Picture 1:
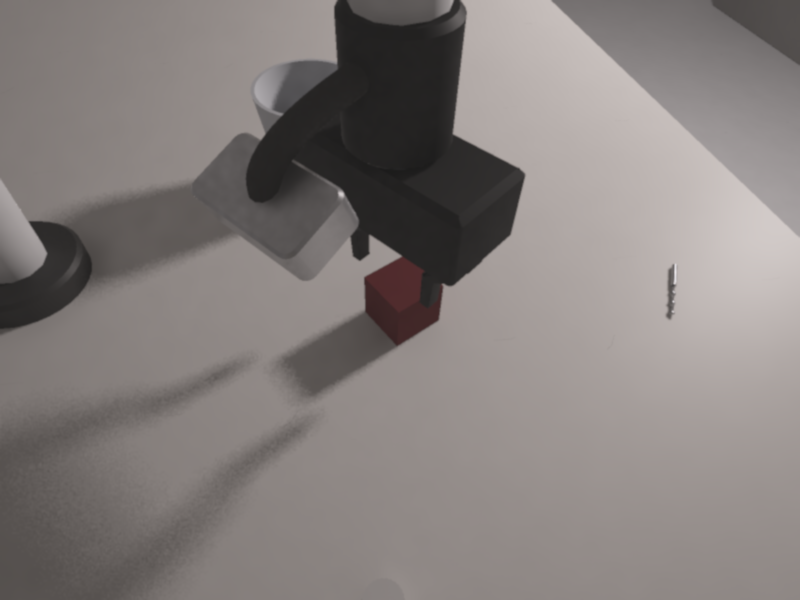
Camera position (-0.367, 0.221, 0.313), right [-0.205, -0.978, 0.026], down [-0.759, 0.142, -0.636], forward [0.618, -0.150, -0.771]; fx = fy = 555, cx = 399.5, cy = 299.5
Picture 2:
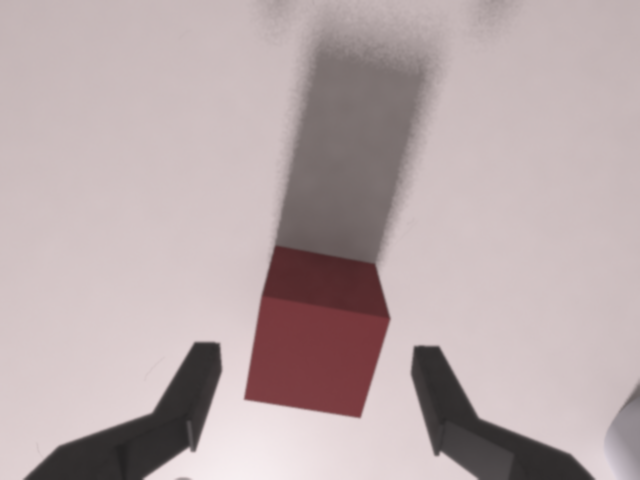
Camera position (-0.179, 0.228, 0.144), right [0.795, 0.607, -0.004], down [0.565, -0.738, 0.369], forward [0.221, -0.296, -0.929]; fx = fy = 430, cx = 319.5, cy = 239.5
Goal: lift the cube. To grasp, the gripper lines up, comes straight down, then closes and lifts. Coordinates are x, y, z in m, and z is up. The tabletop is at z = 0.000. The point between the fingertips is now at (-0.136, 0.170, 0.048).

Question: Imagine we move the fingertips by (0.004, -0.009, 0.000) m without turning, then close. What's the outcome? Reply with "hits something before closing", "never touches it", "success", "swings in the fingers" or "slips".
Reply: never touches it
